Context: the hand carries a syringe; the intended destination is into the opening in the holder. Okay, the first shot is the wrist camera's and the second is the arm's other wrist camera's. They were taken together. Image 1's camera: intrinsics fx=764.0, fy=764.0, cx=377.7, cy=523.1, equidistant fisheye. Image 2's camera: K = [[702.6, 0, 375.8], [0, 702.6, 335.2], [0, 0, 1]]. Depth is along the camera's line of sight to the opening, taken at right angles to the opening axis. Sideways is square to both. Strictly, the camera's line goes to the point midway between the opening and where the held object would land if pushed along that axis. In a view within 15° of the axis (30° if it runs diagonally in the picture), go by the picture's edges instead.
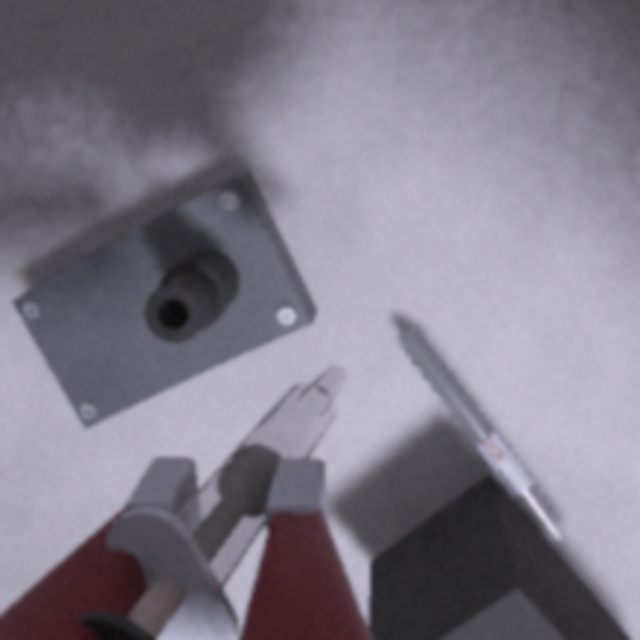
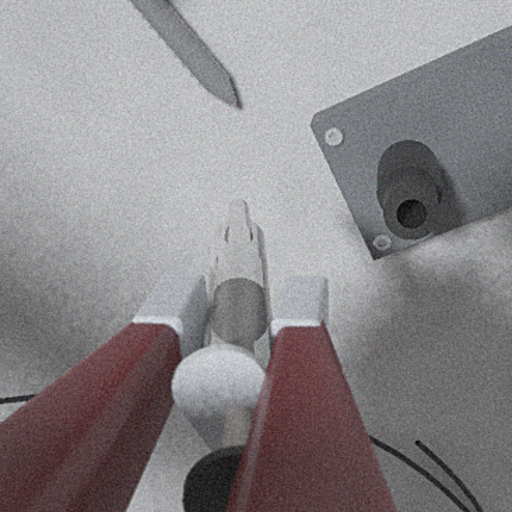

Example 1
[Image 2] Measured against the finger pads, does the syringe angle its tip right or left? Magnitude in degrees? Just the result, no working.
Left, 11°
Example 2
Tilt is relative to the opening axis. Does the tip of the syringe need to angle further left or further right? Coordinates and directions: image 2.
Further right
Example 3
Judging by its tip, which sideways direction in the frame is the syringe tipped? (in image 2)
Left
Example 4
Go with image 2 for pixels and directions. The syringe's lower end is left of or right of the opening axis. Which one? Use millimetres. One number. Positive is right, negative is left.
-40.8
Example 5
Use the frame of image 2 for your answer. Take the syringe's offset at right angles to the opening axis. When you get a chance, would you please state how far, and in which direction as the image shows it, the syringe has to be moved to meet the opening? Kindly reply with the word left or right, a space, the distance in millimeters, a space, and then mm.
right 40.8 mm
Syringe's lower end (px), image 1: x=336, y=374
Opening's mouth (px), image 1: x=173, y=314
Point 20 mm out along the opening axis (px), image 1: x=148, y=337
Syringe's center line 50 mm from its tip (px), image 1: x=253, y=479
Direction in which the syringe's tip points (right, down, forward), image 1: [0.20, -0.48, 0.85]
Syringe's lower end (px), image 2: x=238, y=208
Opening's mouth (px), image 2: x=411, y=214
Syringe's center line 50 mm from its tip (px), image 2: x=239, y=310
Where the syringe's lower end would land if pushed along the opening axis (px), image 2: x=253, y=179
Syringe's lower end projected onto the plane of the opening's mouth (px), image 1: x=341, y=346
